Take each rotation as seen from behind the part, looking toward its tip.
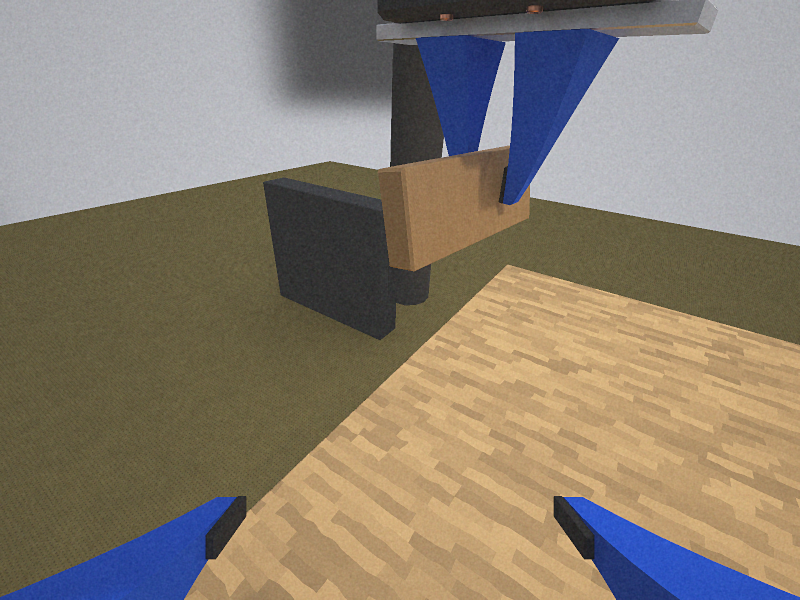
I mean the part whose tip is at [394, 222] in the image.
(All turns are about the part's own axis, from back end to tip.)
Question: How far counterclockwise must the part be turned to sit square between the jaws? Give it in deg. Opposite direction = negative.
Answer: 11
